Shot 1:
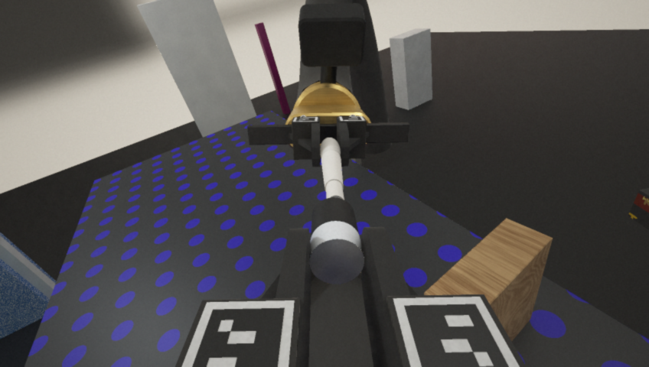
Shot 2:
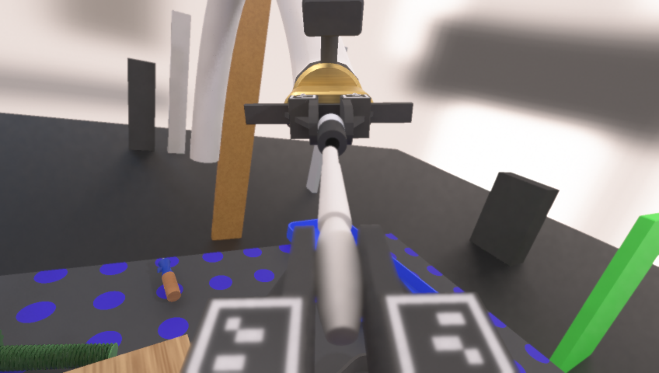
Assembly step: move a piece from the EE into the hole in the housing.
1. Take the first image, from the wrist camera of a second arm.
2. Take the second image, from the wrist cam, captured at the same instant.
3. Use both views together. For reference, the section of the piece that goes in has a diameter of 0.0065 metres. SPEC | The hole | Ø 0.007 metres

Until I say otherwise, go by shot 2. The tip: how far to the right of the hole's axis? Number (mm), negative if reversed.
-1
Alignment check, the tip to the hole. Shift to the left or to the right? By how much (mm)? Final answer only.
1 mm right
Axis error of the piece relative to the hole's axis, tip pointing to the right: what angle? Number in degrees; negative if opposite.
0
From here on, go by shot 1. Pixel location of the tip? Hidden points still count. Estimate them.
(335,203)
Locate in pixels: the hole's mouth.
(333,216)
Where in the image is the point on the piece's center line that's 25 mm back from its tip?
(333,177)
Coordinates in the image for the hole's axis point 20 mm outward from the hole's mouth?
(331,192)
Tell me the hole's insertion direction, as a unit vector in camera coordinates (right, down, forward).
[0.01, 0.38, -0.92]
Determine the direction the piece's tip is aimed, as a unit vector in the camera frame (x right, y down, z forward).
[0.01, 0.38, -0.92]
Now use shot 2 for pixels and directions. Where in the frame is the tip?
(330,153)
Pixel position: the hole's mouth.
(332,144)
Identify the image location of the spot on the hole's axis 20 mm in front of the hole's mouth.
(333,163)
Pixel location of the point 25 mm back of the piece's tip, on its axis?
(331,181)
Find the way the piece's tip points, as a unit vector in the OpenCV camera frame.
[-0.03, -0.52, 0.85]
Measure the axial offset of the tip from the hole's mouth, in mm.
10
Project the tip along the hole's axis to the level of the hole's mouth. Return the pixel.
(329,144)
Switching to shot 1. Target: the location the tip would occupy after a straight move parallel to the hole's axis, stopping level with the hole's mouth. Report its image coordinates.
(337,216)
